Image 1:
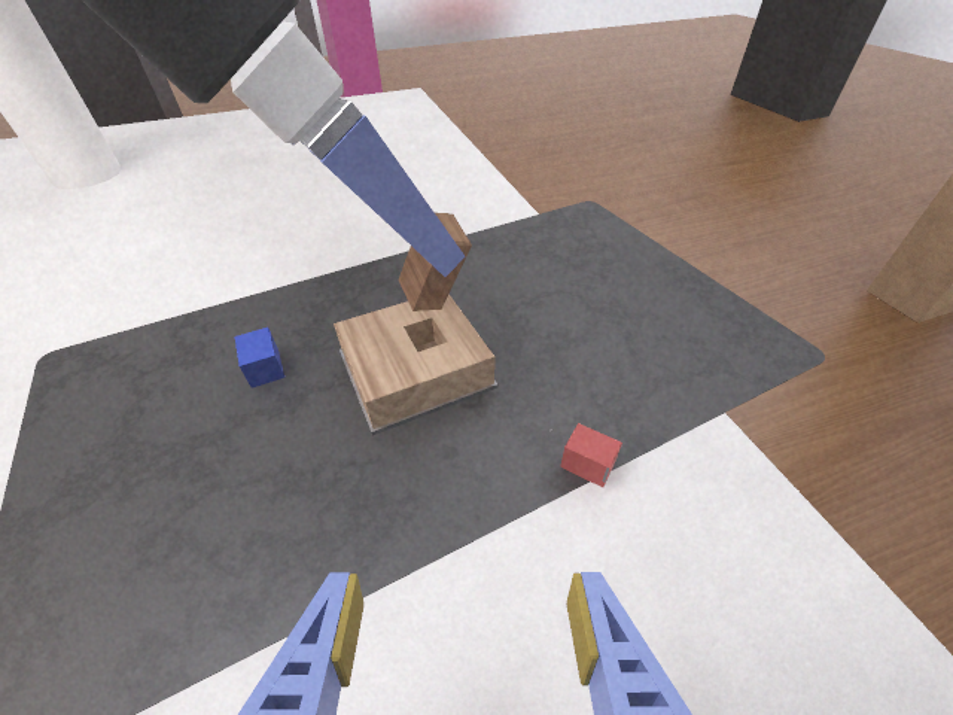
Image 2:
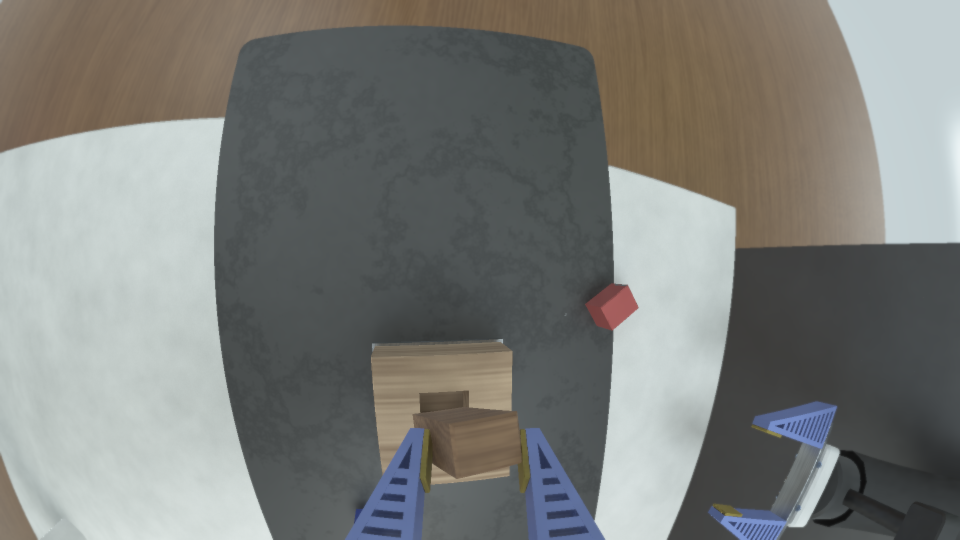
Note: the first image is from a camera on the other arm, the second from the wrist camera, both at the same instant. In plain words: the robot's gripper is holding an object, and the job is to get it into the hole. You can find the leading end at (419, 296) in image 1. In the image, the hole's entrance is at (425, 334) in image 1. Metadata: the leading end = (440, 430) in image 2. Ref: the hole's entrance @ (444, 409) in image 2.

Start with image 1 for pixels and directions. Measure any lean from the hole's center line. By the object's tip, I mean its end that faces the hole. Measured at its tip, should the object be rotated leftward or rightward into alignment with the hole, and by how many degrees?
Rightward, 22°
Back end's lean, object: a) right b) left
a
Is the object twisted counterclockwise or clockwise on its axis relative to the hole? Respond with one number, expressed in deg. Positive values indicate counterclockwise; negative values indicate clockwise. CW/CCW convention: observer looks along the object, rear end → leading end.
1
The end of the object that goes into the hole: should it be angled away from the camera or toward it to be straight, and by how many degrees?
Toward the camera, 8°
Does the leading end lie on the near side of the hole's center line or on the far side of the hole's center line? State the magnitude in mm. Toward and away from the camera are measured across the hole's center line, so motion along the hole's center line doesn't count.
4.7 mm to the far side
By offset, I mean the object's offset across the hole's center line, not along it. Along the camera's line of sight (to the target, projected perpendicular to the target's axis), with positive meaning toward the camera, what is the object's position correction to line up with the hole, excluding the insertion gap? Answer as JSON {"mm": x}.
{"mm": 4.7}
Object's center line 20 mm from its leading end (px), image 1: (429, 270)
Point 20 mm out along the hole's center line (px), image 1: (421, 308)
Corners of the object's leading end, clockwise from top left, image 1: (400, 283), (424, 282), (438, 309), (413, 311)
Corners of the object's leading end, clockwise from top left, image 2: (414, 416), (461, 409), (465, 442), (419, 450)
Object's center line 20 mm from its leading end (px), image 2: (456, 435)
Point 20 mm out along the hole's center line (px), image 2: (449, 425)
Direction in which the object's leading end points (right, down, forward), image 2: [-0.41, 0.30, 0.86]
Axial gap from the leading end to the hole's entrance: 25.4 mm
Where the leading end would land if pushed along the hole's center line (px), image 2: (435, 408)
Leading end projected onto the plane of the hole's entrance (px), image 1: (423, 329)
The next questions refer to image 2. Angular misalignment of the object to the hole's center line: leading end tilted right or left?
Left
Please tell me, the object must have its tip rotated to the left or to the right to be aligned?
To the right.
